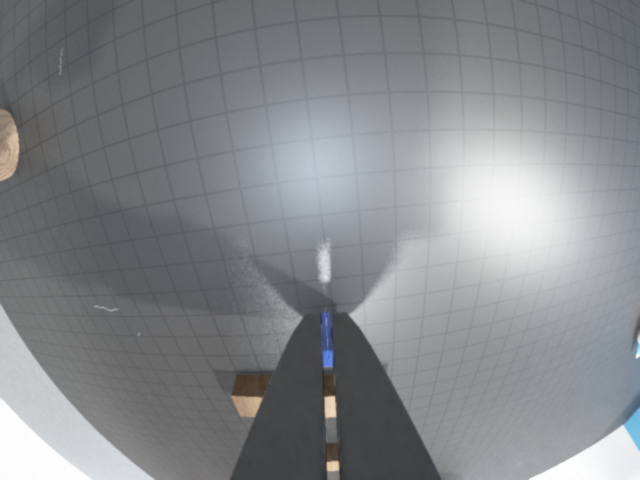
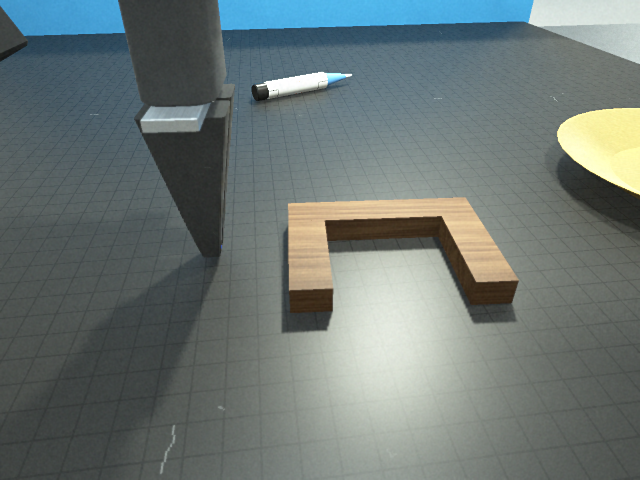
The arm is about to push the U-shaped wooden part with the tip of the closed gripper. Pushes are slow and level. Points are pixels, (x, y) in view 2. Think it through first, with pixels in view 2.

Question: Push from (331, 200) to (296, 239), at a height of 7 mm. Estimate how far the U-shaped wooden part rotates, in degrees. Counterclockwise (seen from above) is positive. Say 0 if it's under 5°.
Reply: Center of mass: (385, 239)
Looking along the push, its line passes 51 mm right of the center of mass.
Pushing on the right turns it counterclockwise.
Answer: 25
